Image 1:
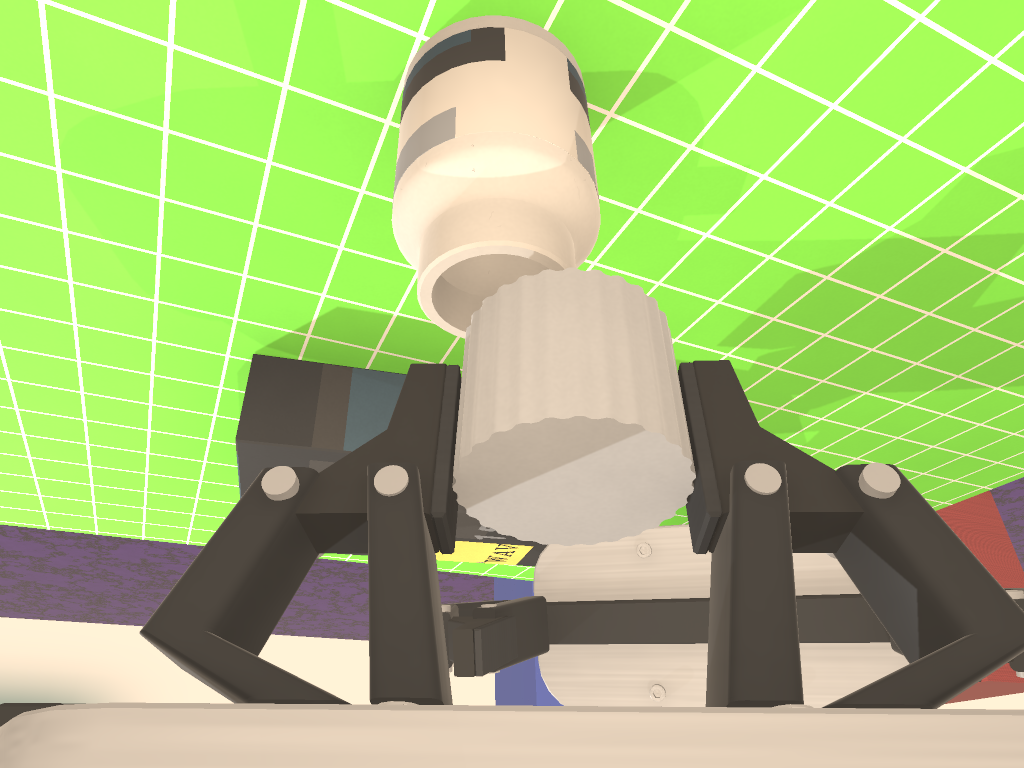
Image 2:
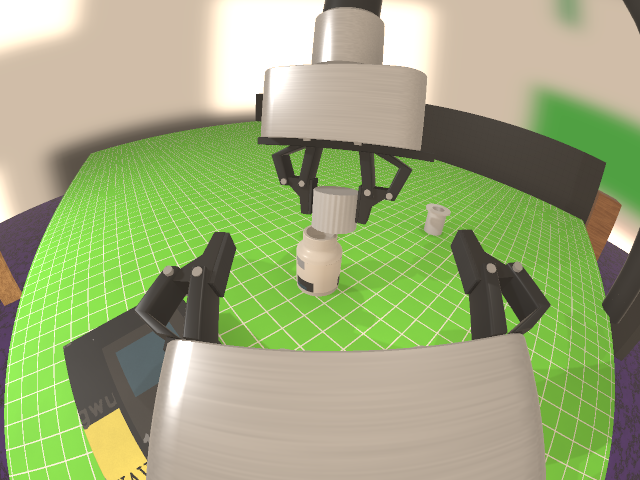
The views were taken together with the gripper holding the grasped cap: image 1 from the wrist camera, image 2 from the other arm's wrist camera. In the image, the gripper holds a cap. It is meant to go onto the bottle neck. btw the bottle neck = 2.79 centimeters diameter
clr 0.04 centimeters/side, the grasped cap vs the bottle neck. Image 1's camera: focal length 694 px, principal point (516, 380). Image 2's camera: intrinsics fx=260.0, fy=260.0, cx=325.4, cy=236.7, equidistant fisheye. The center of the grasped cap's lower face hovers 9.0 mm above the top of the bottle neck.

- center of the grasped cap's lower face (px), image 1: (566, 346)
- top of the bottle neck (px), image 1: (497, 298)
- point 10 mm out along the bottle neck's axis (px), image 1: (498, 346)
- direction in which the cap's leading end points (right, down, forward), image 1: [0.02, -0.76, 0.65]
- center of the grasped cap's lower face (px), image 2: (333, 226)
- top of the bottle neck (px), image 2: (320, 231)
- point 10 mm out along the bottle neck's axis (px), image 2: (321, 220)
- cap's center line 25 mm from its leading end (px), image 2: (336, 194)
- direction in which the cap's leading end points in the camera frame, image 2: [-0.07, 0.93, 0.37]
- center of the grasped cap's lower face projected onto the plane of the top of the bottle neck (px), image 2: (333, 236)
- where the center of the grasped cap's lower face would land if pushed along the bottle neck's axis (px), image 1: (563, 304)
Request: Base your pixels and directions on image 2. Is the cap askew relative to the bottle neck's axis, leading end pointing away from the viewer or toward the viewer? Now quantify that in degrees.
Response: toward, 9 degrees
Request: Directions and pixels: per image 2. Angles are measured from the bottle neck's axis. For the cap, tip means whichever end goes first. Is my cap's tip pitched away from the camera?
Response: No.
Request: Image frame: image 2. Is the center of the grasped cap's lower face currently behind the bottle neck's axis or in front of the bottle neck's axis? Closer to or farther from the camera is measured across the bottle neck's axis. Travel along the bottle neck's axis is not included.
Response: in front
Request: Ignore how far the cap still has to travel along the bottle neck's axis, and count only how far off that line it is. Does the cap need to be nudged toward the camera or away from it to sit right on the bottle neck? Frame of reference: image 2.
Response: Away from it
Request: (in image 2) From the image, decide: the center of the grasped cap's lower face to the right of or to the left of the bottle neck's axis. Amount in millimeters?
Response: right, 10 mm
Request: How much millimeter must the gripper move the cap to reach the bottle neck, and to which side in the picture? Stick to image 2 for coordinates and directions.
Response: 10 mm to the left
